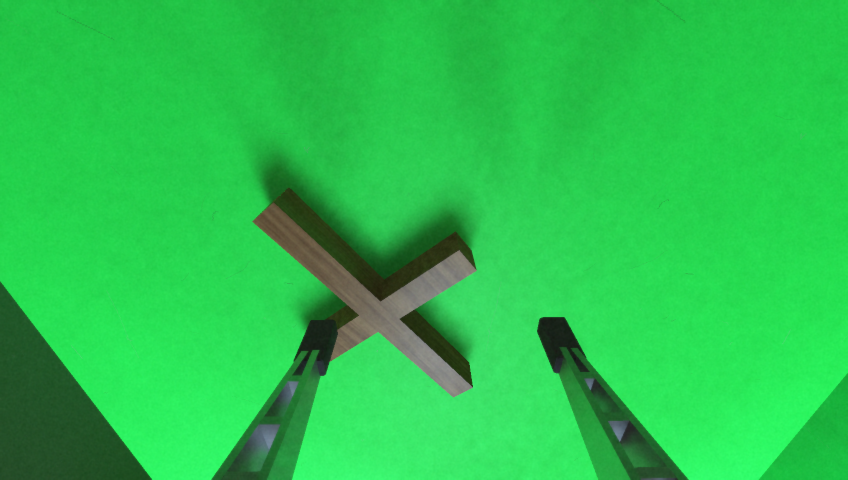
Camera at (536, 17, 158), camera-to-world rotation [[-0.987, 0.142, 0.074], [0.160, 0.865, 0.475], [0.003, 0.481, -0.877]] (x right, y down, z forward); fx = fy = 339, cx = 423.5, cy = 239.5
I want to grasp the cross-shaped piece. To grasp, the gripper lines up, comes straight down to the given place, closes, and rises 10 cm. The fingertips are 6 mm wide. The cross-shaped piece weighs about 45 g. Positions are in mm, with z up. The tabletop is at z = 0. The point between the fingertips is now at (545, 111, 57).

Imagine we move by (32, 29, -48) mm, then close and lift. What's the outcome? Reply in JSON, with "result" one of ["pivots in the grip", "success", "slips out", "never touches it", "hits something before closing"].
{"result": "success"}
